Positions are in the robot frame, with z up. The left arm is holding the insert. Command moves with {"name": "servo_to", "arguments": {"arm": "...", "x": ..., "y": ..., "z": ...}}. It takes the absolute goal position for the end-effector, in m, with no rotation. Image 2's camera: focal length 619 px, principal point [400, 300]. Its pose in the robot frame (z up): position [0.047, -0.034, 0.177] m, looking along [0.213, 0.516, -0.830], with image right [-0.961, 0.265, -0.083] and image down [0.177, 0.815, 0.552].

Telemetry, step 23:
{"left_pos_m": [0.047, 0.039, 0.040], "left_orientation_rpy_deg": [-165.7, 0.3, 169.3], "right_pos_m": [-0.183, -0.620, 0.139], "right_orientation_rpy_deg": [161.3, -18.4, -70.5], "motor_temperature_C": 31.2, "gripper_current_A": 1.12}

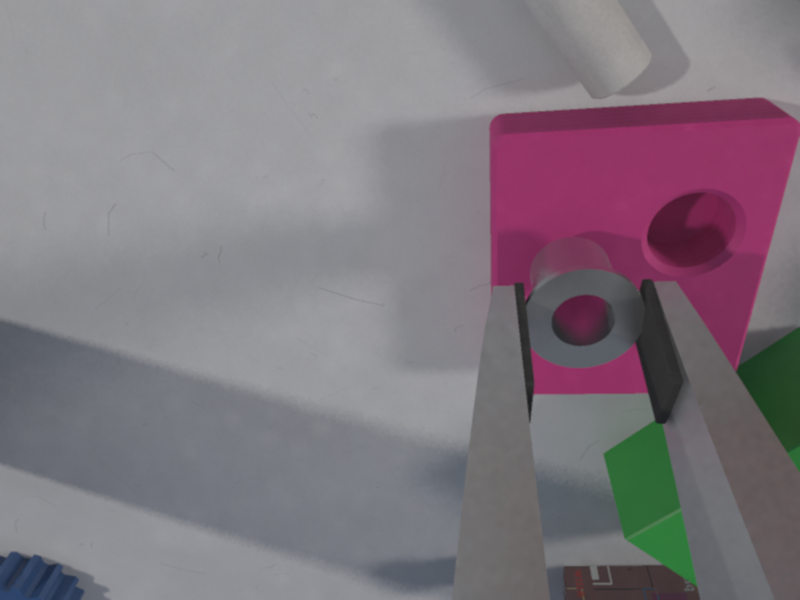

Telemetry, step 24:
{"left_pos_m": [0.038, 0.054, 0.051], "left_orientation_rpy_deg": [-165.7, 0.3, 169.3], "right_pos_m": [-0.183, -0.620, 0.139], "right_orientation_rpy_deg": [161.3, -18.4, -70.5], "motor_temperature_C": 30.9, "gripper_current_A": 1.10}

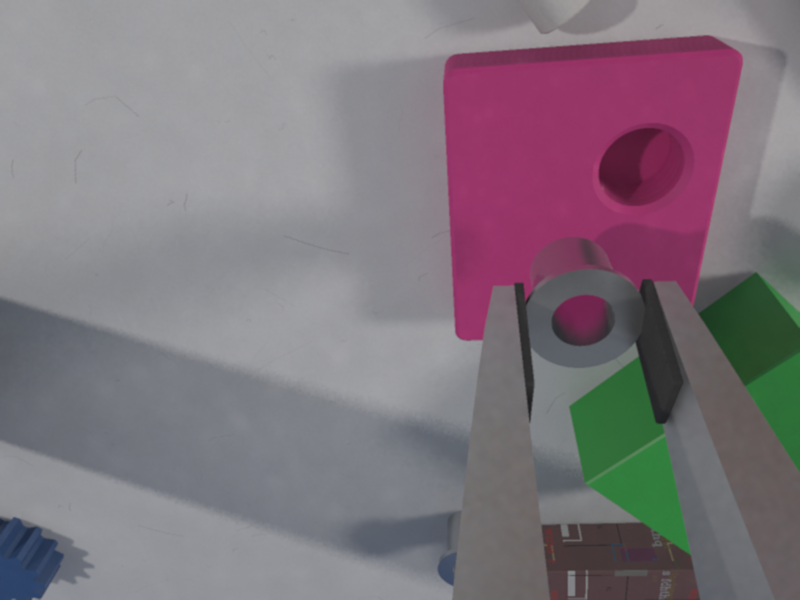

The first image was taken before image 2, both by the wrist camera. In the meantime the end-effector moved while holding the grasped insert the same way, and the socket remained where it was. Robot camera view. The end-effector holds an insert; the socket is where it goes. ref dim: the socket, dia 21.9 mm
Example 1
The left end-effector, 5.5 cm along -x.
{"name": "servo_to", "arguments": {"arm": "left", "x": -0.017, "y": 0.054, "z": 0.051}}

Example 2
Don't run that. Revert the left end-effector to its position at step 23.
{"name": "servo_to", "arguments": {"arm": "left", "x": 0.047, "y": 0.039, "z": 0.040}}

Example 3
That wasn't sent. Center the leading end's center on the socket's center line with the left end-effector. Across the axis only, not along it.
{"name": "servo_to", "arguments": {"arm": "left", "x": 0.015, "y": 0.038, "z": 0.051}}

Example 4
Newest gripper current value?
1.10 A
